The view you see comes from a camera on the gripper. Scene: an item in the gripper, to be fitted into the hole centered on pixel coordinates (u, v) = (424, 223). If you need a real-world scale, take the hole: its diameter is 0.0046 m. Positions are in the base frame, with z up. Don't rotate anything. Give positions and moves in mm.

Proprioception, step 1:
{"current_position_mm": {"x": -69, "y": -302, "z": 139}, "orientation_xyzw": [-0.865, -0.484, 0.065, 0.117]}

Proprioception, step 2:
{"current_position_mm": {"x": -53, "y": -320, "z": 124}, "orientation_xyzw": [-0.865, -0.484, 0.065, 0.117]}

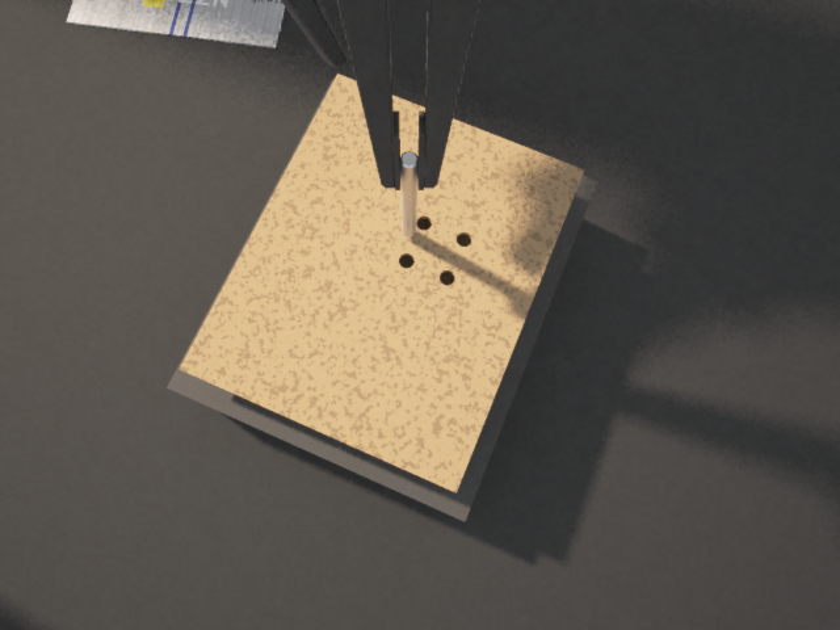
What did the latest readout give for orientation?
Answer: [-0.865, -0.484, 0.065, 0.117]

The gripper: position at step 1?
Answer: {"x": -69, "y": -302, "z": 139}
